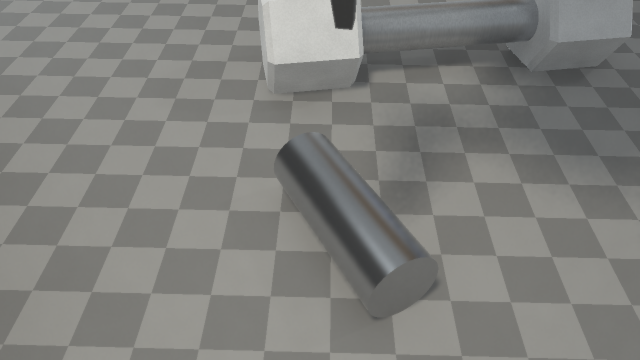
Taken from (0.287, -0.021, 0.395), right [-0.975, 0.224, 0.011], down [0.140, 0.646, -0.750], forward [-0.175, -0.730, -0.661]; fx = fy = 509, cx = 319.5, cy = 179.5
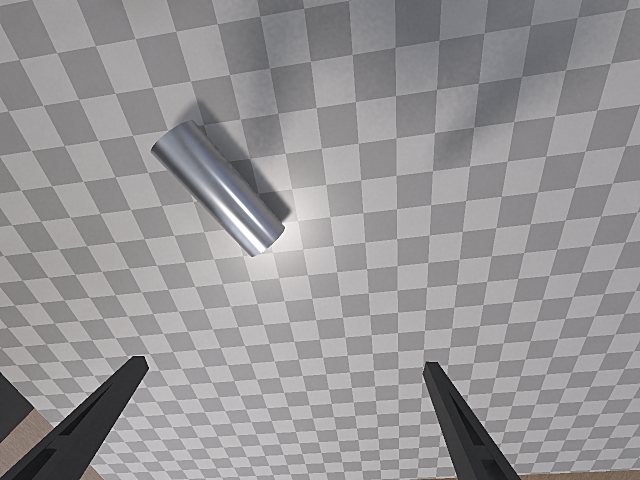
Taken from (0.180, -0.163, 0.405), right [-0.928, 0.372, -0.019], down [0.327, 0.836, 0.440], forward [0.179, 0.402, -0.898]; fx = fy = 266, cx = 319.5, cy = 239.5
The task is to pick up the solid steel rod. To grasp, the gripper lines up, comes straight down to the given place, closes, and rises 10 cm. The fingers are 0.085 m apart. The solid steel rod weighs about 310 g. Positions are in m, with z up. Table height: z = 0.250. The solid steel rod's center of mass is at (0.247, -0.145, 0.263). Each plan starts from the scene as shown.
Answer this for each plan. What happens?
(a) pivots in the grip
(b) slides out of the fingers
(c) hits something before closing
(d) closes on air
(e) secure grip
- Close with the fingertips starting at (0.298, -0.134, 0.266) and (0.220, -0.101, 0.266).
b
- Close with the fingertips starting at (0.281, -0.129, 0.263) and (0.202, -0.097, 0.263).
b
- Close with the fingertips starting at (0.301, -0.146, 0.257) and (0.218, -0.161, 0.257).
e
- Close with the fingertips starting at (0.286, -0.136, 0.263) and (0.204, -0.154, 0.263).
e
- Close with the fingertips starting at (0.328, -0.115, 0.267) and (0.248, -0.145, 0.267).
c
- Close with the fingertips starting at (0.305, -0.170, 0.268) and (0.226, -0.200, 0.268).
d
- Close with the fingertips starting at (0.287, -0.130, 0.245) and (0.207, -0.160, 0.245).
c
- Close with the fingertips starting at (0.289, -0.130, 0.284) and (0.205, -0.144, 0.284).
d
